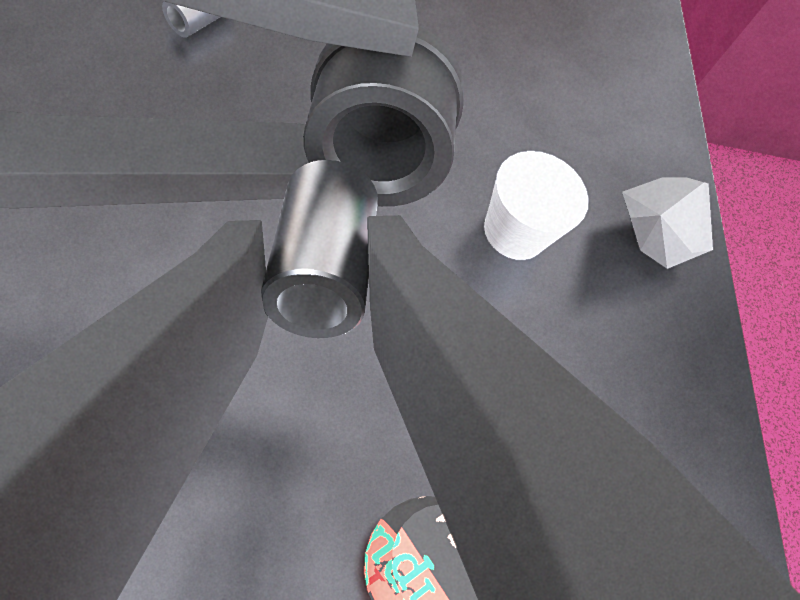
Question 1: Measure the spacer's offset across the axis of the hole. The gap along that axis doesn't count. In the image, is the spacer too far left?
Yes

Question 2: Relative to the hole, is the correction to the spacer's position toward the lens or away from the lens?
Toward the lens
